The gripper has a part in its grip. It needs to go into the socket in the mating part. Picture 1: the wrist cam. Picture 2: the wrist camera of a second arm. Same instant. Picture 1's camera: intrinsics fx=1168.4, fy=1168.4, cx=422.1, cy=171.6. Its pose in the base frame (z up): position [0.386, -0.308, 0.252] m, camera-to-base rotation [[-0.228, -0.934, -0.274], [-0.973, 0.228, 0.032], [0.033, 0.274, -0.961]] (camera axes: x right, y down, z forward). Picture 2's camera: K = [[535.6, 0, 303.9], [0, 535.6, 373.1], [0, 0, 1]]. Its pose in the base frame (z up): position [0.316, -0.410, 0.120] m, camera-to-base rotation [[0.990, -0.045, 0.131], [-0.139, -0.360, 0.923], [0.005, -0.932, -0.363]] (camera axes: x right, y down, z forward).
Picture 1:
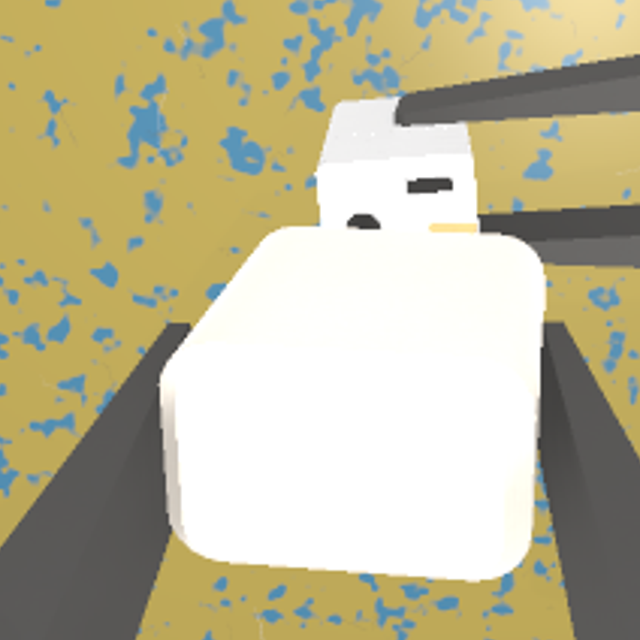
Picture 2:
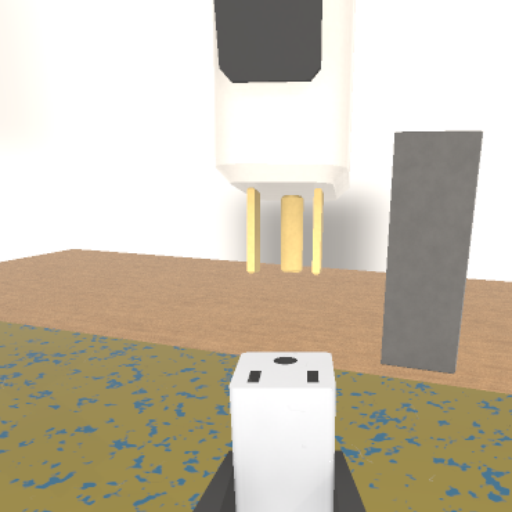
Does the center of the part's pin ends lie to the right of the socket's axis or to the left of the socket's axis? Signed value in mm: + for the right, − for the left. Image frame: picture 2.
1

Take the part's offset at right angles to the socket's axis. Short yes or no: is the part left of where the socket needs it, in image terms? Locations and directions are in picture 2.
No

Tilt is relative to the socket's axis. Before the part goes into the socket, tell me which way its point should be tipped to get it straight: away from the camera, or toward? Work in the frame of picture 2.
Away

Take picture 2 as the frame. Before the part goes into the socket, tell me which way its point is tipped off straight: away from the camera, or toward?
Toward

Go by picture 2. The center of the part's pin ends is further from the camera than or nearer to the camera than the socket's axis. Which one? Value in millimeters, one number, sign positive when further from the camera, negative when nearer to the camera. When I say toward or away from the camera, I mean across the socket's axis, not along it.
-3

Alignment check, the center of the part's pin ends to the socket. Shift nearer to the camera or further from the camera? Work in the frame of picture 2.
further

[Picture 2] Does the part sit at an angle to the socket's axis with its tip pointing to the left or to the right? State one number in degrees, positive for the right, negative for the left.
-1

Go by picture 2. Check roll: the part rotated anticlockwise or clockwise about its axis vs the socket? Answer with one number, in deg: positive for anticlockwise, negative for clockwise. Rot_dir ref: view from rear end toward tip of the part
-5
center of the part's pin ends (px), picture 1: (416, 268)
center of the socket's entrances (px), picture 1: (400, 226)
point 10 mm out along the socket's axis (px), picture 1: (399, 248)
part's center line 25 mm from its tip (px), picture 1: (389, 342)
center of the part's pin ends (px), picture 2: (288, 272)
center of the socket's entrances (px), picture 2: (284, 368)
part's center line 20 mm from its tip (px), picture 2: (289, 171)
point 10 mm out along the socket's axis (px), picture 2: (283, 326)
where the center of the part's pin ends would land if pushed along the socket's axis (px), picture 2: (289, 372)
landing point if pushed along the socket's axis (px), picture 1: (416, 217)

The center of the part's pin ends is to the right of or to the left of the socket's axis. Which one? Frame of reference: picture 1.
right
